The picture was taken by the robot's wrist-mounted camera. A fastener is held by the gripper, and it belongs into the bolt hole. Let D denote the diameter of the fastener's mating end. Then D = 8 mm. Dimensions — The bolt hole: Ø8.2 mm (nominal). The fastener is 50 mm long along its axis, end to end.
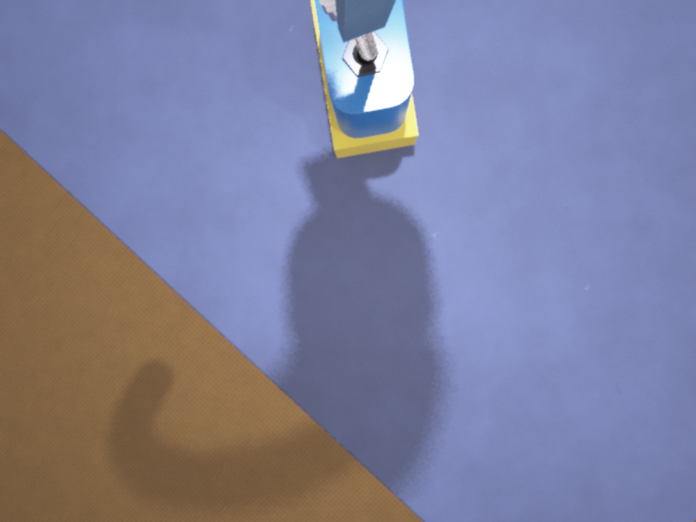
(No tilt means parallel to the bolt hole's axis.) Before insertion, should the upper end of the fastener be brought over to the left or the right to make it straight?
right
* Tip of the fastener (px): (369, 50)
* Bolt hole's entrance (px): (365, 53)
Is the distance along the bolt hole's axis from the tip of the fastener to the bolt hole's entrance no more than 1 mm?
No
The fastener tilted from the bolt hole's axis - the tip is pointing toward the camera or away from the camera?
Away
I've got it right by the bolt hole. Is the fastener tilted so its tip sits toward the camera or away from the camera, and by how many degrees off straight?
Tip away from the camera, 8°
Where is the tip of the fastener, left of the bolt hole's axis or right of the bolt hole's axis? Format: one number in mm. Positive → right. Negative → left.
1.6
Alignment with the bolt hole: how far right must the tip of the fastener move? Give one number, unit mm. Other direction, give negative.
-1.6
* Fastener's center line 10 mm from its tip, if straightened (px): (368, 36)
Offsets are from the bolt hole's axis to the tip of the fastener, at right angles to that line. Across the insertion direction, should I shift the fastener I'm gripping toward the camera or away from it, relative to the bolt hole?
I should shift it away from the camera.
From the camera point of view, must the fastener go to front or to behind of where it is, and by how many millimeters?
To behind, 3.5 mm
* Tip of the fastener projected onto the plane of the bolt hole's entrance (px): (369, 60)
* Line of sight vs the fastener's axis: 22°
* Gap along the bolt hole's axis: 7.9 mm
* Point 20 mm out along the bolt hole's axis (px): (364, 24)
